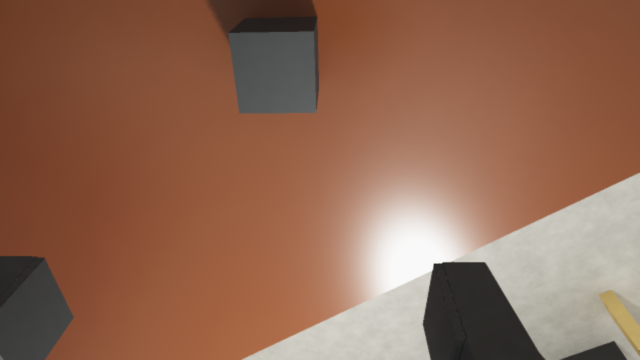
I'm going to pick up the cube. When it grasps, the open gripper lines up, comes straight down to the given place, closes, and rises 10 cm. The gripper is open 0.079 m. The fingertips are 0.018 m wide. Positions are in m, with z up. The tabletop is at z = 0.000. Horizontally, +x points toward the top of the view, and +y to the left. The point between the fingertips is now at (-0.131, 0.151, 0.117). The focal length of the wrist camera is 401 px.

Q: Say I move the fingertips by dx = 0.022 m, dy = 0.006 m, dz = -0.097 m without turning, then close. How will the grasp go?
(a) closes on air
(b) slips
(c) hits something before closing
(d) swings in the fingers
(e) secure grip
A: e

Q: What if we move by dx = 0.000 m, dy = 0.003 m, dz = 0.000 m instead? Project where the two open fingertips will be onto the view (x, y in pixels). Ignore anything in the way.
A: (49, 289) and (414, 294)

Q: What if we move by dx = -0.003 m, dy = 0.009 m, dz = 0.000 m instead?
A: (26, 295) and (384, 301)
